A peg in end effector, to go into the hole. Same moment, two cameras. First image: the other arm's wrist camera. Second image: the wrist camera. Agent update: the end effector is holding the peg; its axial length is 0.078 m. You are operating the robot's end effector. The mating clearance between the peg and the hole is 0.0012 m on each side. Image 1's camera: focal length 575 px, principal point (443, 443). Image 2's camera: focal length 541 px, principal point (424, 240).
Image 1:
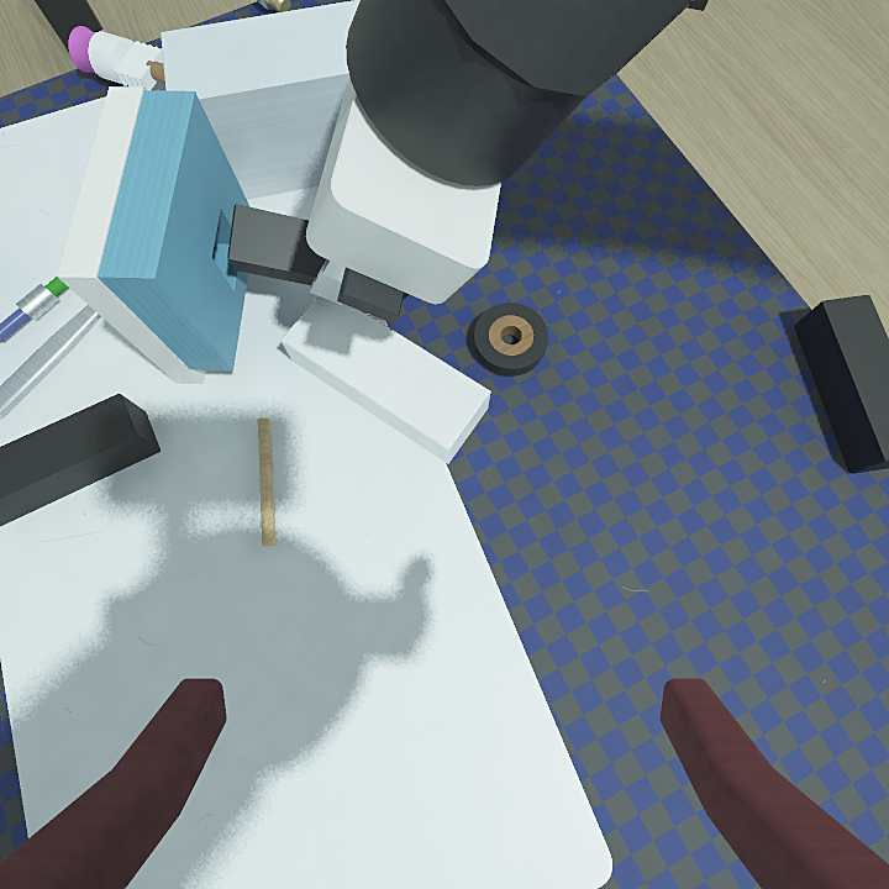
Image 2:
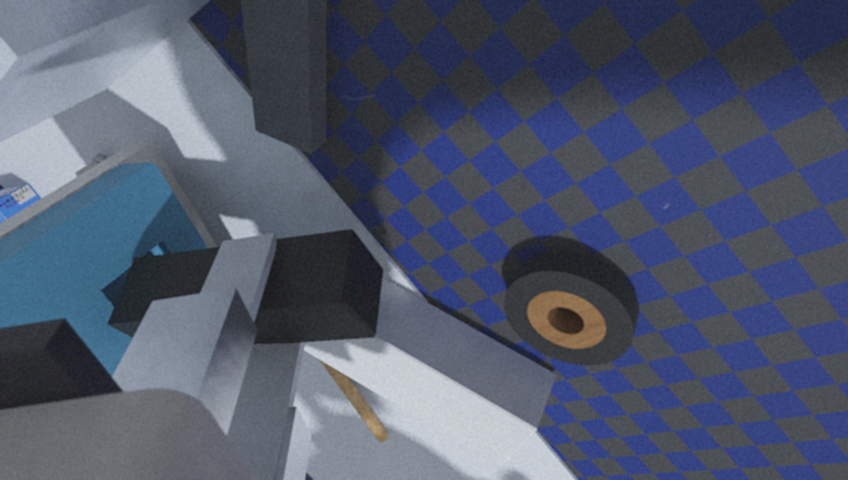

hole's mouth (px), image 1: (228, 250)
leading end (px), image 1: (233, 238)
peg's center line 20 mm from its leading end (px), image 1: (280, 248)
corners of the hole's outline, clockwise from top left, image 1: (221, 207), (241, 244), (234, 290), (212, 257)
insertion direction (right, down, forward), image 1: [-1.00, -0.03, 0.02]
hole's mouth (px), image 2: (155, 293)
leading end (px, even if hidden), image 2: (145, 306)
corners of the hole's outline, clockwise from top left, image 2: (101, 290), (163, 241), (200, 295), (146, 346)
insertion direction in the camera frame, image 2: [-0.85, -0.04, 0.52]
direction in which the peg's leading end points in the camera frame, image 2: [-0.95, 0.12, 0.29]
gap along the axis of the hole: 4.9 mm
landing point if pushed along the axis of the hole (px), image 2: (136, 304)
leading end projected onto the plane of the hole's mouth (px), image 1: (222, 237)
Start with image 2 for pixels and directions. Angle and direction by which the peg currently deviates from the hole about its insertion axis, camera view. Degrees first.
21° counterclockwise
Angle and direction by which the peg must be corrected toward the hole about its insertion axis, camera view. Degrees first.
21° clockwise
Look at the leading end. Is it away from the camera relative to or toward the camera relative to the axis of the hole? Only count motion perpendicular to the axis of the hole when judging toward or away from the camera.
toward
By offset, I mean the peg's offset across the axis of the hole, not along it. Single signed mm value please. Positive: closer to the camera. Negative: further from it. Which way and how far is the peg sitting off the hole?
5.3
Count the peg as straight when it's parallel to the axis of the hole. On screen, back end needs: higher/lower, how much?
Lower, 12°
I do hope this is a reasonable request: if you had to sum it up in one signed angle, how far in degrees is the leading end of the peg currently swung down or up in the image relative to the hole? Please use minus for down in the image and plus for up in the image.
-12°
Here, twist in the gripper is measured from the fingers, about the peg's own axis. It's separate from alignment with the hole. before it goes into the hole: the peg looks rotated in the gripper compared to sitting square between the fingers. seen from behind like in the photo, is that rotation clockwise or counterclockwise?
counterclockwise
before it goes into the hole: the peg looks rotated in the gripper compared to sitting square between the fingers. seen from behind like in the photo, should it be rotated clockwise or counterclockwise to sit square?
clockwise
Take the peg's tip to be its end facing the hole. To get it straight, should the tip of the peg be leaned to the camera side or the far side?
Lean it 12° to the far side.
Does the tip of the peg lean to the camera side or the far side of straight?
It leans to the camera side, by 12°.
